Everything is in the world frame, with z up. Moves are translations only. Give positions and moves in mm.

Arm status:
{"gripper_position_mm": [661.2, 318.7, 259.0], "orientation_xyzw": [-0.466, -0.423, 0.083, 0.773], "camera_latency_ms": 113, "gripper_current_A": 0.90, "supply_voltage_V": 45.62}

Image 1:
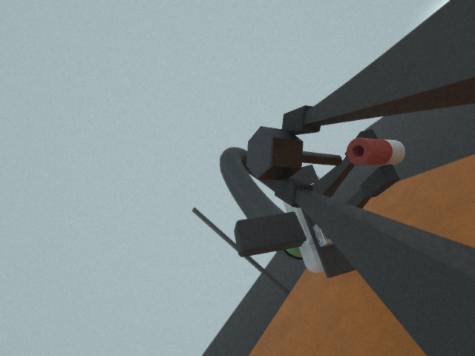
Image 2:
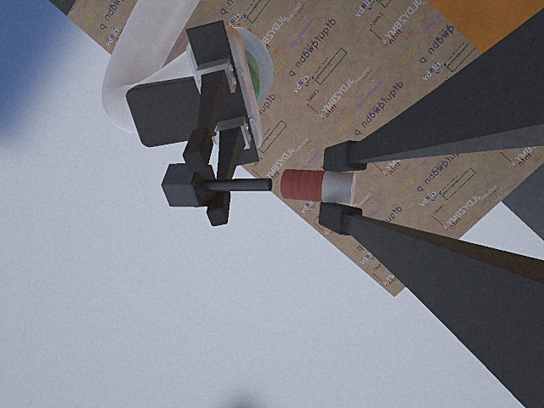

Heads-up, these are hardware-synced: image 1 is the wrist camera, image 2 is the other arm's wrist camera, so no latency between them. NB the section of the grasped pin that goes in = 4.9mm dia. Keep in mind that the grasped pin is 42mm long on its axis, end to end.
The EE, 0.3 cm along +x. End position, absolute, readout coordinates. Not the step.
[664.2, 318.7, 259.0]
